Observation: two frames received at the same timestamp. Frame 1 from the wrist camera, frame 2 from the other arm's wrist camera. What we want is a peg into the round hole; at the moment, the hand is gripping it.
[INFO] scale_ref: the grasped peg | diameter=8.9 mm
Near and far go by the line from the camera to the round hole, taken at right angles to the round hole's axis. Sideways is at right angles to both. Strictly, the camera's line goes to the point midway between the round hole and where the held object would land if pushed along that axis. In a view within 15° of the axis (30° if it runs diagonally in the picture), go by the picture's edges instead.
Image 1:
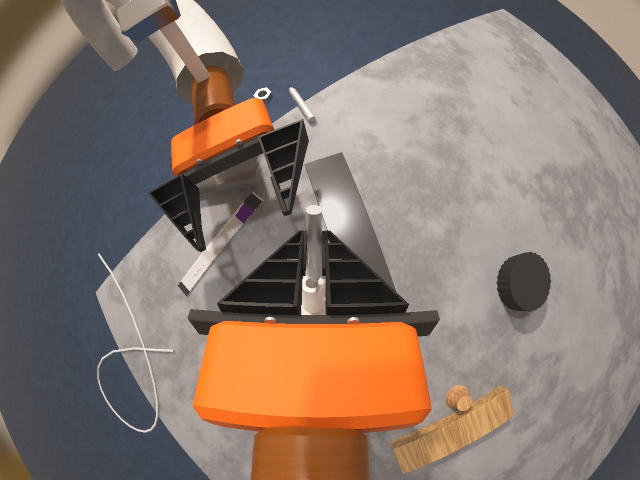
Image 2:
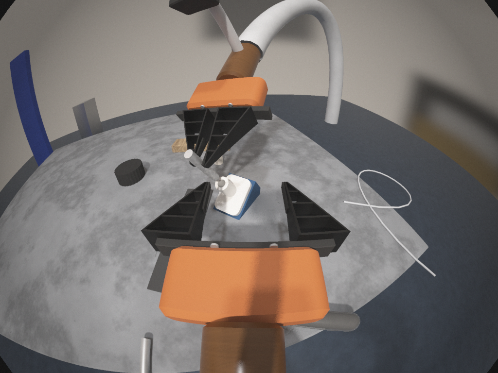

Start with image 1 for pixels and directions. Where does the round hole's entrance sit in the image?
(312, 283)
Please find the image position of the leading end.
(315, 278)
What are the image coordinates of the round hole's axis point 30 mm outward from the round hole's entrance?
(311, 253)
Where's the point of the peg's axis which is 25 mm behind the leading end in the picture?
(314, 253)
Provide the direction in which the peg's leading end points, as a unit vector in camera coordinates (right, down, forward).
[0.00, 0.74, 0.67]
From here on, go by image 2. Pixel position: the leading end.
(217, 178)
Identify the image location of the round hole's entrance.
(221, 183)
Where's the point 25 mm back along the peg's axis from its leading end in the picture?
(206, 169)
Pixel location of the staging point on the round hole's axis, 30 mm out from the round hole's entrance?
(209, 173)
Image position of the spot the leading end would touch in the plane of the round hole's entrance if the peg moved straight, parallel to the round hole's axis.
(220, 181)
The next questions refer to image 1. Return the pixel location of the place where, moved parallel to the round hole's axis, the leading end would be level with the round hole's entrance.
(315, 285)
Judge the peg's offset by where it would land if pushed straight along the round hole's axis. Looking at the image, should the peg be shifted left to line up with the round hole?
Yes
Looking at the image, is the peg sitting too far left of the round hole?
No
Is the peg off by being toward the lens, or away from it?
Toward the lens, 2.6 mm.
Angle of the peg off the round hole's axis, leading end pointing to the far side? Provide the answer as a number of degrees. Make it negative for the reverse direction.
0.8
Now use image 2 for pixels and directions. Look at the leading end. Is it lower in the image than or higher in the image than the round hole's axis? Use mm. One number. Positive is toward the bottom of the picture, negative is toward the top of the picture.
-1.2
